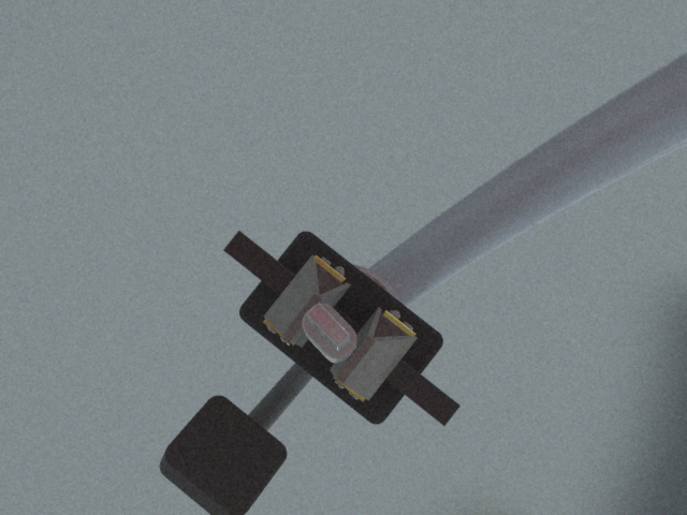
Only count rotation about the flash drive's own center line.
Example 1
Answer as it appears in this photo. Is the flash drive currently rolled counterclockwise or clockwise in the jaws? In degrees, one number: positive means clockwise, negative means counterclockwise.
8
